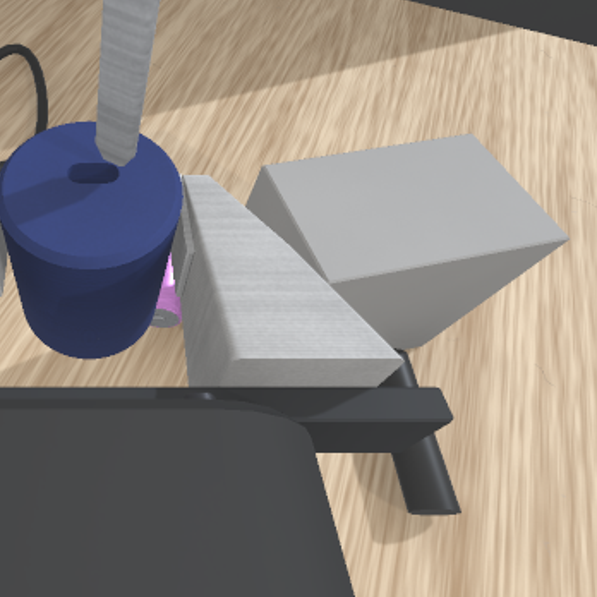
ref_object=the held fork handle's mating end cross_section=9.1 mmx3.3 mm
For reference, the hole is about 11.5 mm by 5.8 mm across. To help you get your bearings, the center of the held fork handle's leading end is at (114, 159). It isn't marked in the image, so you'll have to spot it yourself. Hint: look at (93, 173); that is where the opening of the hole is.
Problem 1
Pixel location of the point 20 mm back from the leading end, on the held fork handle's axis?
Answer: (121, 87)
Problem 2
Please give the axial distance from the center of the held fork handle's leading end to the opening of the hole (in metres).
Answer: 0.0041
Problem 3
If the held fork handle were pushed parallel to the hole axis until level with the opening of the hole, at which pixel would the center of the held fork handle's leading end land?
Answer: (113, 172)
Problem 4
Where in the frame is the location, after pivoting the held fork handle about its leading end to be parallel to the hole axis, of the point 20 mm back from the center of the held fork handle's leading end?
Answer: (118, 85)
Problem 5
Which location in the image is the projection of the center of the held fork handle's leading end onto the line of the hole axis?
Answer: (93, 160)
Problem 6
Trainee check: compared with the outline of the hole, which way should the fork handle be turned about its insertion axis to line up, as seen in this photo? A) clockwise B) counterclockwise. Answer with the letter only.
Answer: B
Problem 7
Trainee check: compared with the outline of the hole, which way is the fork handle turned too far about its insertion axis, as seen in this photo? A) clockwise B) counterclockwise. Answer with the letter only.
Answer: A
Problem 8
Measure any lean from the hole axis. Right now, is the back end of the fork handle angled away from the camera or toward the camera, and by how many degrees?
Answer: Toward the camera, 2 degrees
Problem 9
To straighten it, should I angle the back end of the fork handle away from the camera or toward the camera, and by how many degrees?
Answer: Away from the camera, 2 degrees
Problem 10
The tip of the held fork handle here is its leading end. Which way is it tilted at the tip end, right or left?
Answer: left
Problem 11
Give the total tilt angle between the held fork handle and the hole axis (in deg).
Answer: 2
